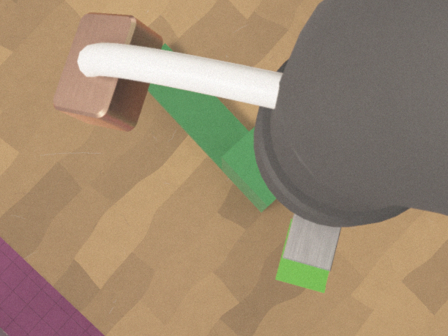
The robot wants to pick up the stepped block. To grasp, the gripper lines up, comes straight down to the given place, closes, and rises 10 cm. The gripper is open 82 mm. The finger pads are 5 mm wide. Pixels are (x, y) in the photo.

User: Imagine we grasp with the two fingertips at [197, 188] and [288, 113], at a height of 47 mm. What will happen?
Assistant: It's held firmly, and lifts cleanly.
